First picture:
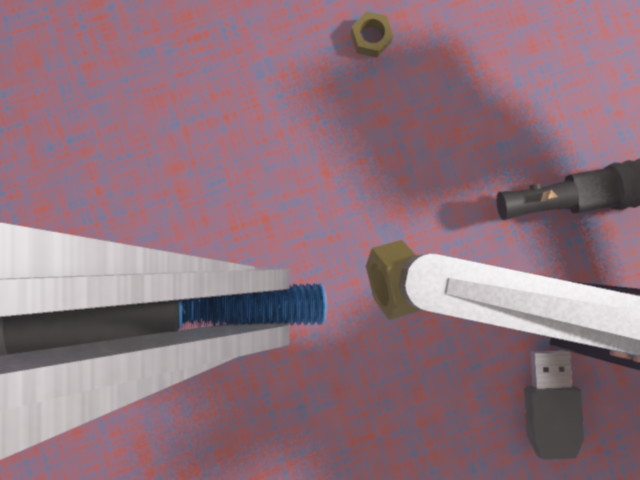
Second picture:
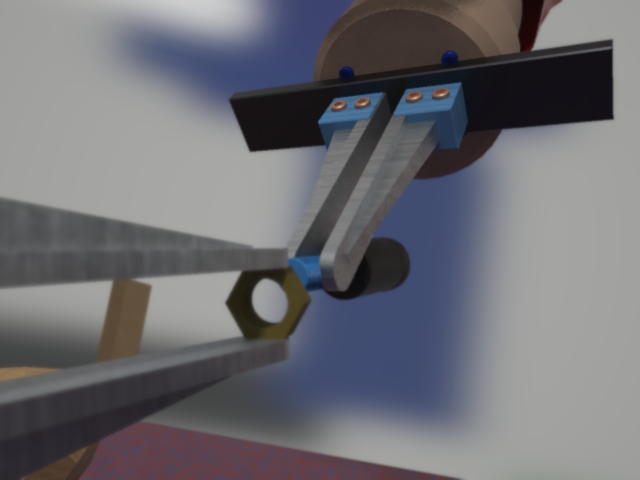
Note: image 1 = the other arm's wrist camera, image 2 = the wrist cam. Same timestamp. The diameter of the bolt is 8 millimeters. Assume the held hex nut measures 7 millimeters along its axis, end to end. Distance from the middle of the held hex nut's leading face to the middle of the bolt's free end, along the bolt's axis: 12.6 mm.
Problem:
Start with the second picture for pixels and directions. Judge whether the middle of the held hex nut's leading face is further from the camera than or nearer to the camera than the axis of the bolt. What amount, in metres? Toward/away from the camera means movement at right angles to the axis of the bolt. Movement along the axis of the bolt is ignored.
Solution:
Nearer, 0.0025 m
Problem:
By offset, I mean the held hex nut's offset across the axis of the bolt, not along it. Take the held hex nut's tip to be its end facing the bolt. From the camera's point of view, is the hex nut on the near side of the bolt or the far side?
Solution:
The near side.
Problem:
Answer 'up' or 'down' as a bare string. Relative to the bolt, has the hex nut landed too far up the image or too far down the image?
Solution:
down
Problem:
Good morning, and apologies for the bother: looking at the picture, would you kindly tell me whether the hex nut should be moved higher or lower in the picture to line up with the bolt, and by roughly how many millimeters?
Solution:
Higher, by 4.0 mm
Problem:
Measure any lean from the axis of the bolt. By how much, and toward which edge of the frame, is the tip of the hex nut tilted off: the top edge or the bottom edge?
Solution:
2° toward the top edge
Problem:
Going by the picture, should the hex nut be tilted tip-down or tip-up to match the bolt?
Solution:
tip-down
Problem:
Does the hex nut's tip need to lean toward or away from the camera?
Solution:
It needs to lean toward the camera.
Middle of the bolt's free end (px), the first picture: (321, 303)
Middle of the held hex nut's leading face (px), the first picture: (379, 284)
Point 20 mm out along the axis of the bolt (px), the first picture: (421, 301)
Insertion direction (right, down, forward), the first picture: [-0.97, 0.00, -0.24]
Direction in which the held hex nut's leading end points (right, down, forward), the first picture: [-0.94, 0.25, -0.23]
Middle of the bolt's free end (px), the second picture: (291, 276)
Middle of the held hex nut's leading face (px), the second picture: (274, 299)
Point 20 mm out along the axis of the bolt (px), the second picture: (238, 283)
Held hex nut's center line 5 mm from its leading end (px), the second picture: (266, 302)
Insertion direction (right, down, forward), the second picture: [0.44, -0.01, 0.90]
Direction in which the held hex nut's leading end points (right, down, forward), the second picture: [0.20, -0.01, 0.98]
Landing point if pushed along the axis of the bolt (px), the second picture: (305, 293)
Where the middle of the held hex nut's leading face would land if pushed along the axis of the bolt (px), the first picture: (317, 285)
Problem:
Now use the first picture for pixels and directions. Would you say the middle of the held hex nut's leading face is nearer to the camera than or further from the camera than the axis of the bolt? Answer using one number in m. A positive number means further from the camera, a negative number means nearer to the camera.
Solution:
0.0033
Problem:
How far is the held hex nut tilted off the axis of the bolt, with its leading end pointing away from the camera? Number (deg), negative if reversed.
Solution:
1
